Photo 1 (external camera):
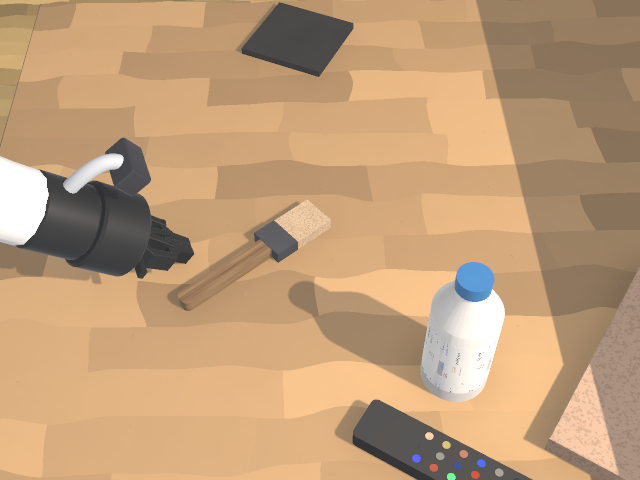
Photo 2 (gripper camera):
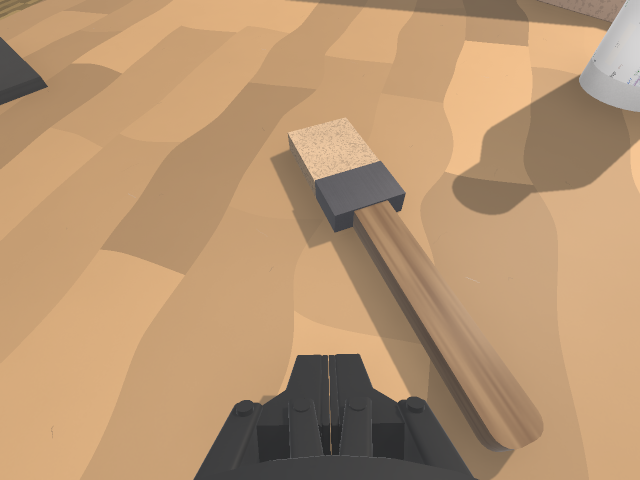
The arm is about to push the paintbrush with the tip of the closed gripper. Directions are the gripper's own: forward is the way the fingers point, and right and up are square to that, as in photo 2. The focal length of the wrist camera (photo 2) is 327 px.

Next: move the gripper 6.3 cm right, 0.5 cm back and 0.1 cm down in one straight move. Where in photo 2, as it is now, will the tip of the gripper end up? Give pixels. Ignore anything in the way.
(514, 382)

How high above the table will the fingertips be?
1.0 cm

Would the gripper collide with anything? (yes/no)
yes
